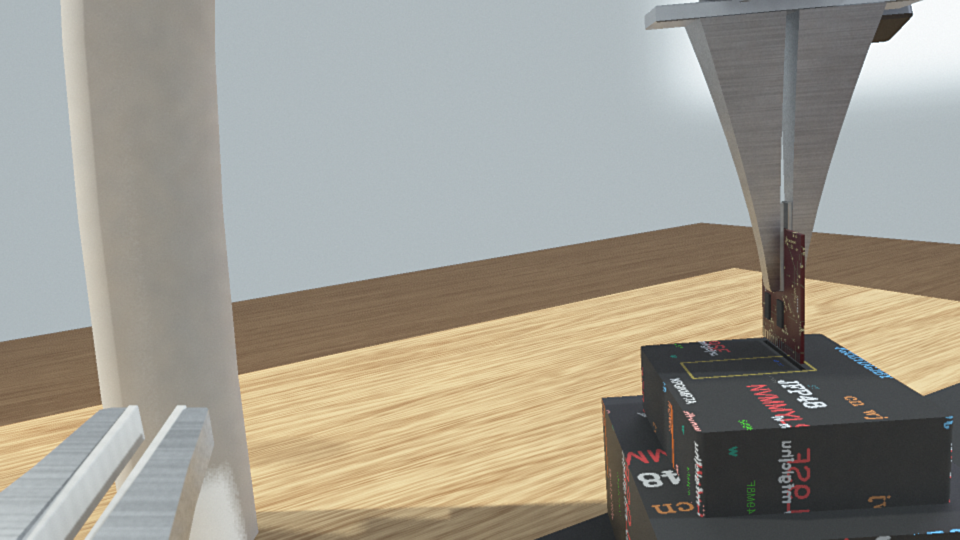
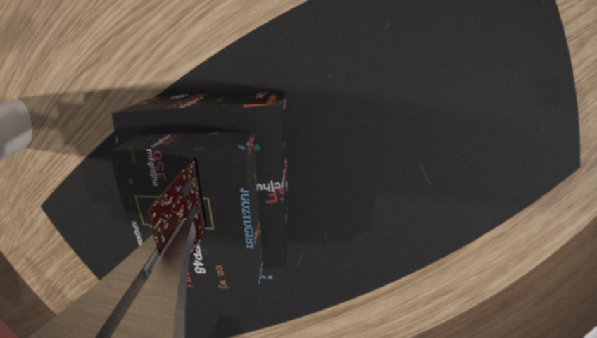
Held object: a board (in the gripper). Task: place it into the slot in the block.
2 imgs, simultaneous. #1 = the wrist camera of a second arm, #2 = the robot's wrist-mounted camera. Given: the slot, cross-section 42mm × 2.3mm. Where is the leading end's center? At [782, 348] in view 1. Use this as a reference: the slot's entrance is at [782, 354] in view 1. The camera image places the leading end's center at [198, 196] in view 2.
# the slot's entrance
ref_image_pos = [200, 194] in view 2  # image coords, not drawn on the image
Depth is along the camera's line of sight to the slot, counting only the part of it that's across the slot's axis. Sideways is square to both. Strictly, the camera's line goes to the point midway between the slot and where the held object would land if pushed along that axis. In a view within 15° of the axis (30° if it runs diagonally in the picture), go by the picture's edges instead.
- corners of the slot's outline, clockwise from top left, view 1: [761, 340], [767, 340], [806, 369], [800, 370]
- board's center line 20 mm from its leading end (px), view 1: [782, 302]
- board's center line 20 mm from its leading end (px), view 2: [186, 216]
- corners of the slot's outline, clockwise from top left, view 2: [192, 157], [196, 157], [207, 226], [204, 226]
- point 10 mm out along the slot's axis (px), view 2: [194, 203]
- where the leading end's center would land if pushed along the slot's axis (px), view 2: [199, 194]
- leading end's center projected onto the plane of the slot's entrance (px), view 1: [782, 354]
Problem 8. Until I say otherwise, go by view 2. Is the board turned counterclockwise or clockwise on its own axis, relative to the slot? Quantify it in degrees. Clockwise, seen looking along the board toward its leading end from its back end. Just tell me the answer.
0°
